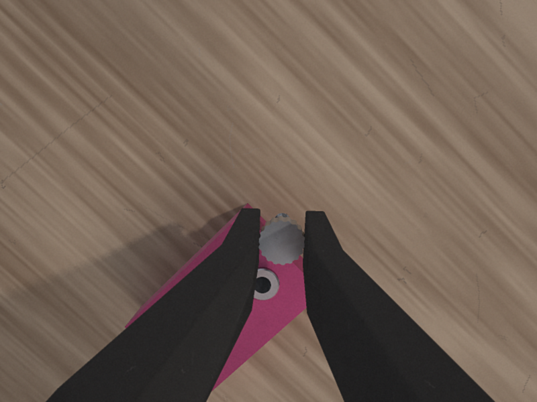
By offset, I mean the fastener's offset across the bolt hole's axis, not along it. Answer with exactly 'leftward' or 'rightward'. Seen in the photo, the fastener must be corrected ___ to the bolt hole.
leftward
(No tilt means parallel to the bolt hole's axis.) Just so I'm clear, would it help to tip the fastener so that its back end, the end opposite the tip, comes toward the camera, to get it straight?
Yes
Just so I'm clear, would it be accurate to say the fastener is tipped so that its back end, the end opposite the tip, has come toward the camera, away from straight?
No
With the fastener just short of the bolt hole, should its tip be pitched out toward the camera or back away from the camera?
Back away from the camera
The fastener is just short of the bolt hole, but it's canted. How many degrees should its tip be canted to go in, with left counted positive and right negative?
-2°
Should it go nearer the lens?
No
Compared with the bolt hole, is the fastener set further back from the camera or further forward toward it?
Further forward
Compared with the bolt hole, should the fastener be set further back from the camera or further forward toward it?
Further back
